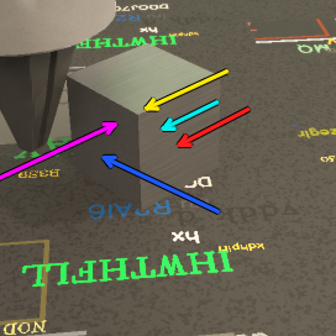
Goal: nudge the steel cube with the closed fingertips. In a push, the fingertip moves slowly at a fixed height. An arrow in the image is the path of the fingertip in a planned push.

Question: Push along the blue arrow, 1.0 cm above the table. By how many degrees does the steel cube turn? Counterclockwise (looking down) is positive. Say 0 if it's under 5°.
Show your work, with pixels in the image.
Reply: The push goes from [218, 211] to [104, 157].
In the image, it goes mostly left.
The center of mass is at [144, 122]. Projected to the push's height, it's at [145, 143].
The push's line passes below the center of mass.
Pushing left, below the center of mass, turns it clockwise.
Answer: -52
